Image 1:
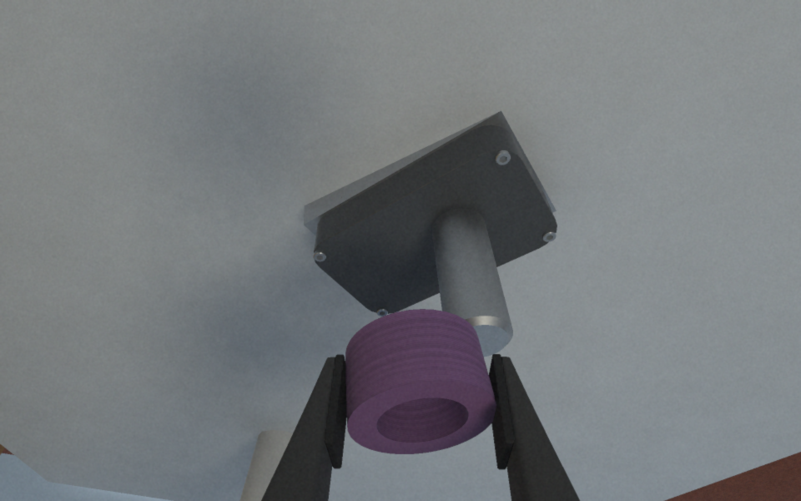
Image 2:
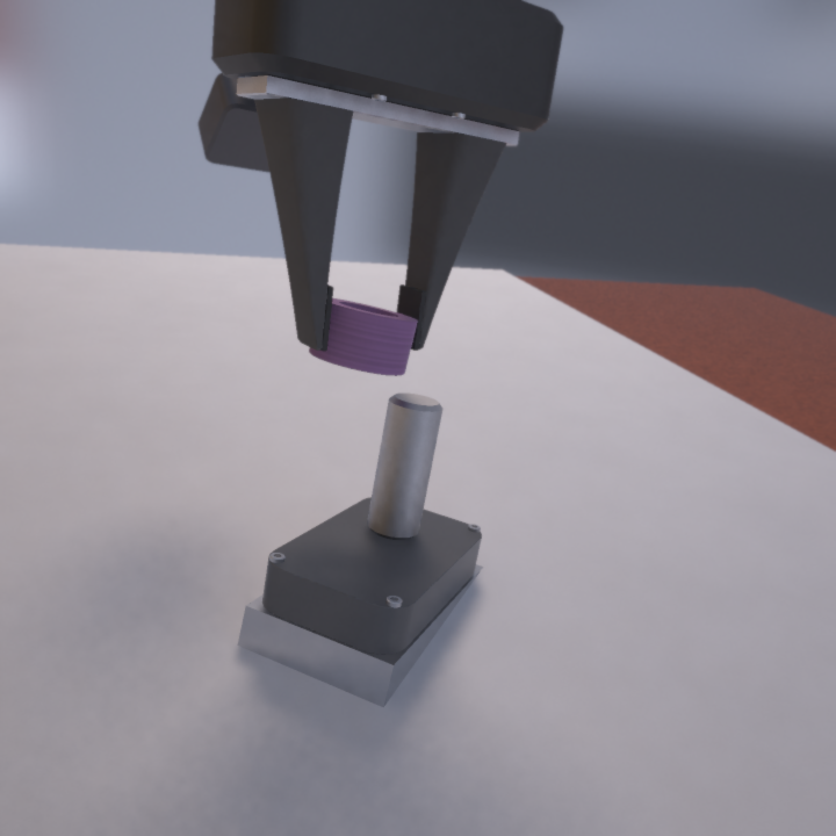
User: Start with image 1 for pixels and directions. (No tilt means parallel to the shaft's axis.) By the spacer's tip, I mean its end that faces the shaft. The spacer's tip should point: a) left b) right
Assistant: b
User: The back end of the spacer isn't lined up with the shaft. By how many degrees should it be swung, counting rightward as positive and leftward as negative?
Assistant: -4°
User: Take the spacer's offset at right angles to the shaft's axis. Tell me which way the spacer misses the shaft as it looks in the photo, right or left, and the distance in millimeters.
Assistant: Left, 21.2 millimeters
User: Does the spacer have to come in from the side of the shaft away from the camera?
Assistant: No
